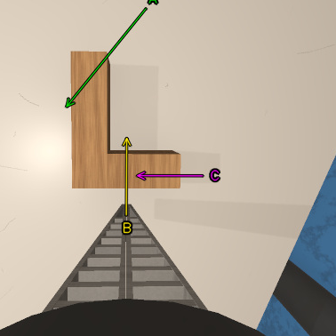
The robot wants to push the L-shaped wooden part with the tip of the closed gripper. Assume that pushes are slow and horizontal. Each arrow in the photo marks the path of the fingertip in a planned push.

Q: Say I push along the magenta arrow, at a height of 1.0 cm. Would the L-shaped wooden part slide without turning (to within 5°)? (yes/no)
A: no
